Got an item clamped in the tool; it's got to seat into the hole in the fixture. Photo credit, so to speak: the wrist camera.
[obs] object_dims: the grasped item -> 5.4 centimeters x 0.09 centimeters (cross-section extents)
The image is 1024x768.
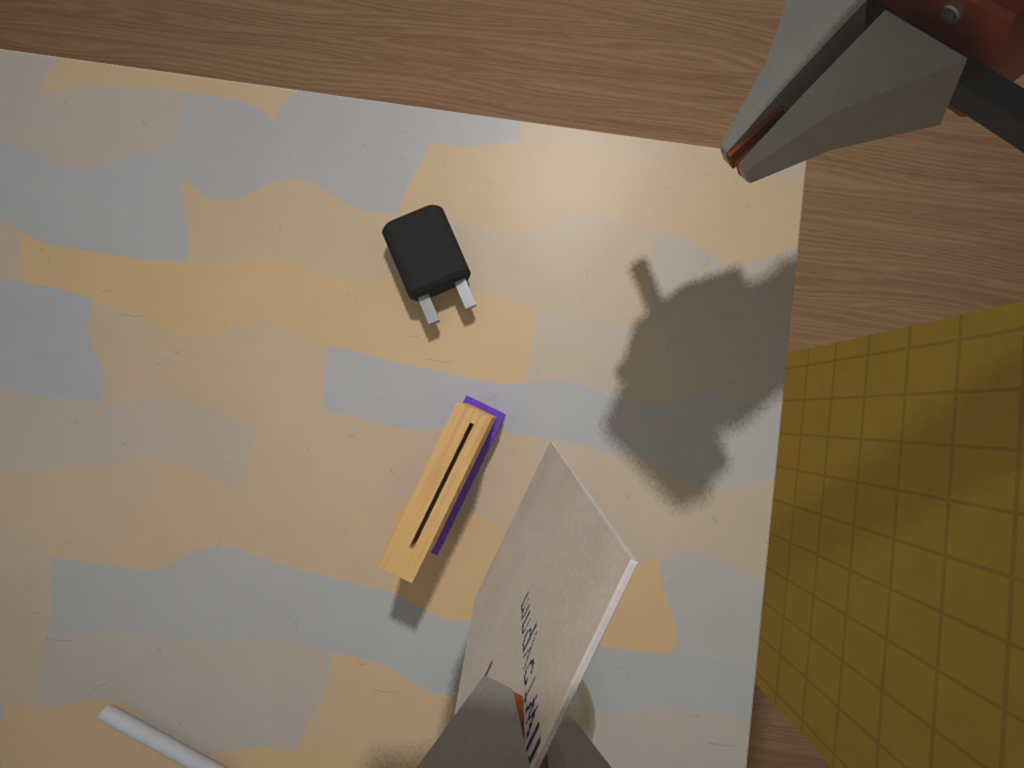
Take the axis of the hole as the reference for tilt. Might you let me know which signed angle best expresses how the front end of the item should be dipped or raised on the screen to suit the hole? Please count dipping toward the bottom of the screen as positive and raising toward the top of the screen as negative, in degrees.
+4°

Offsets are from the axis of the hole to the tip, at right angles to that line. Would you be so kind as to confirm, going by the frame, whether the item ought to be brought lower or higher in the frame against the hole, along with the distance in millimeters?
Higher, 4.3 mm

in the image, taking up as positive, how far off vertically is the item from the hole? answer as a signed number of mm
-4.3 mm

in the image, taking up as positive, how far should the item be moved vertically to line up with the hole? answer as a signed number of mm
+4.3 mm

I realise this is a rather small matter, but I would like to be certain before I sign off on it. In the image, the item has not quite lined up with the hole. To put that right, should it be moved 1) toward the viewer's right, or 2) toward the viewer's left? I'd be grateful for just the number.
2

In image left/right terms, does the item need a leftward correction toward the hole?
Yes

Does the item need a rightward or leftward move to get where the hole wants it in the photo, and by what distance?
Leftward, 28.8 mm
